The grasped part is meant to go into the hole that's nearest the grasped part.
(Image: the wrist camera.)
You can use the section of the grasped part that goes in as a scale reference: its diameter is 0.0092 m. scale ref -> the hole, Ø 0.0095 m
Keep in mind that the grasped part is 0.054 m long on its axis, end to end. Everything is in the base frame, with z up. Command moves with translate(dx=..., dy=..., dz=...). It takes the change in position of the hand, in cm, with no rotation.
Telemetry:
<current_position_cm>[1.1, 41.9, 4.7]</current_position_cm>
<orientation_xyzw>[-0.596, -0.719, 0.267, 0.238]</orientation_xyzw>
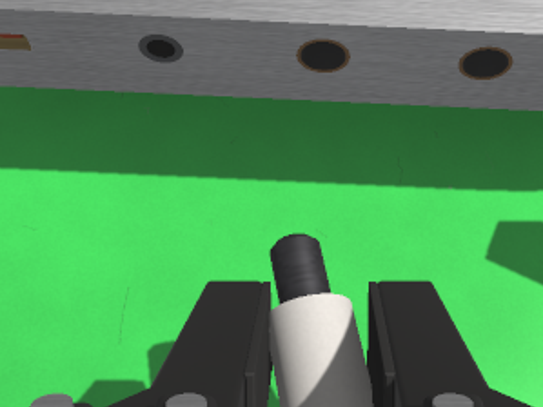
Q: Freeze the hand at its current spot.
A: translate(dx=0.0, dy=0.0, dz=0.0)
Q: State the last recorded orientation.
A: [-0.596, -0.719, 0.267, 0.238]
